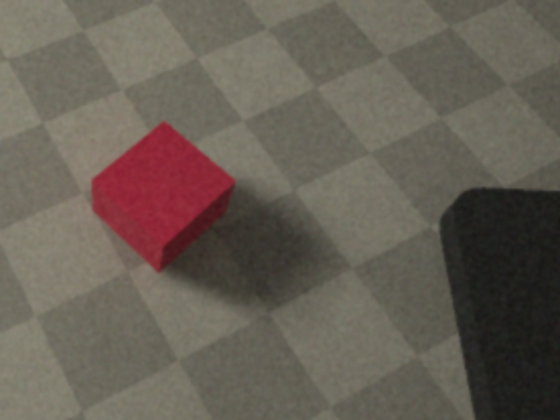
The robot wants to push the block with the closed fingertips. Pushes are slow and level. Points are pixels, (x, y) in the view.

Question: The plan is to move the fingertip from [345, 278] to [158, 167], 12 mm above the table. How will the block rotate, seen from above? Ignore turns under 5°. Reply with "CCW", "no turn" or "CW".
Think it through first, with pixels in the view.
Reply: In the view, it goes mostly left.
The center of mass is at [161, 196]. Projected to the push's height, it's at [162, 189].
The push's line passes above the center of mass.
Pushing left, above the center of mass, turns it counterclockwise.
Answer: CCW
